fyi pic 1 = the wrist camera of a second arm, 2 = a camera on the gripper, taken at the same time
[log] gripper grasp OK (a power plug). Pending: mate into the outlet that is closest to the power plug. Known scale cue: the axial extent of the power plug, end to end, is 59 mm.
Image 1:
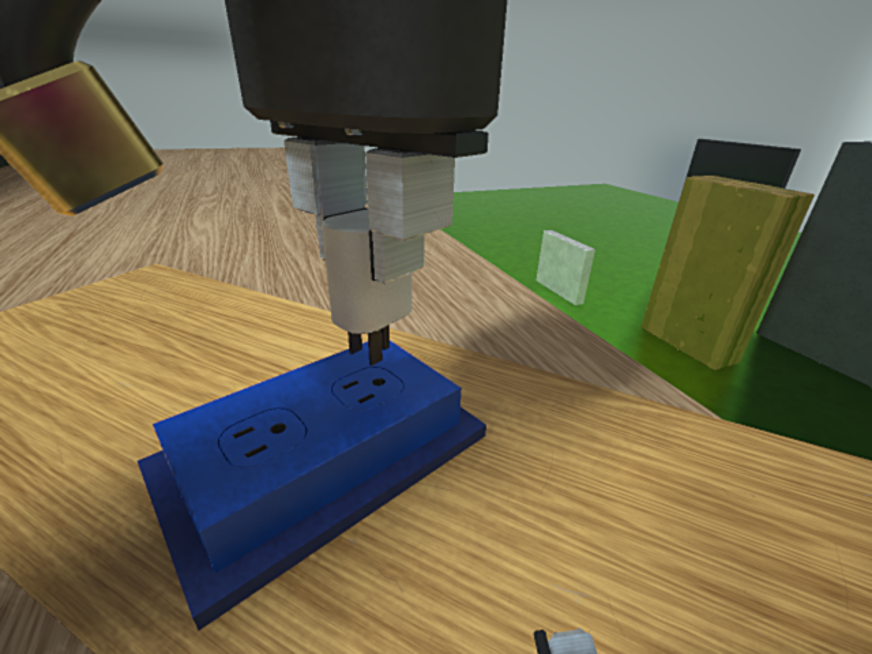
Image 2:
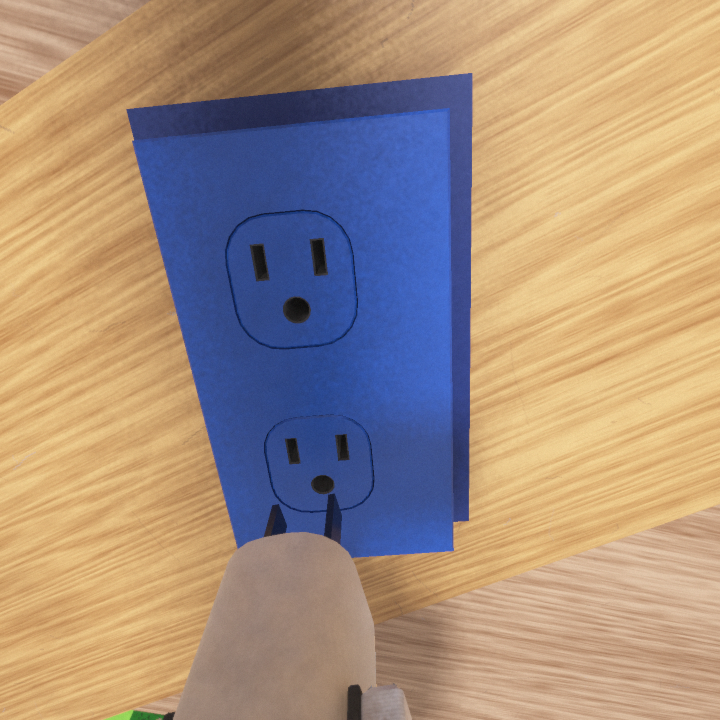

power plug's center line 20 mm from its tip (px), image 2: (302, 608)

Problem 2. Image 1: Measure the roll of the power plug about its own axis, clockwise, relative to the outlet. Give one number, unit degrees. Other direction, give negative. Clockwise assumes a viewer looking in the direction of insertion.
-8
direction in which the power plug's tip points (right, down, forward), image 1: [-0.03, 0.88, 0.48]

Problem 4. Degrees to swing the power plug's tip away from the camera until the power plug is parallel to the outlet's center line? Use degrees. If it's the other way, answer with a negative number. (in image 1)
0
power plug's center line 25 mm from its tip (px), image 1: (372, 300)
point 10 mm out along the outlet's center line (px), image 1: (366, 368)
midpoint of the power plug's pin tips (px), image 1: (374, 352)
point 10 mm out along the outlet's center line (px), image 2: (316, 491)
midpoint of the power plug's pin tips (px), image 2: (313, 526)

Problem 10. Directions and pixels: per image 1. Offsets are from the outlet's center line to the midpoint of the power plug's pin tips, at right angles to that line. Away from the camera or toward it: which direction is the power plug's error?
Away from the camera.

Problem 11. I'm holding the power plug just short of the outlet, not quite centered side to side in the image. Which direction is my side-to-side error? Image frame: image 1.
Rightward.
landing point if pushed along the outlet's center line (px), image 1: (376, 383)
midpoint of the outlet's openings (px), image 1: (367, 386)
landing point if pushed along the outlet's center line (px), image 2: (320, 479)
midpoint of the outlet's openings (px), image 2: (320, 466)

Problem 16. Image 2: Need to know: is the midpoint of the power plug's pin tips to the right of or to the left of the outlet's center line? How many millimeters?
0.6 mm right

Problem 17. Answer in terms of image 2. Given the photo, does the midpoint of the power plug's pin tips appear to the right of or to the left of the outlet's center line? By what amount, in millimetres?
0.6 mm right
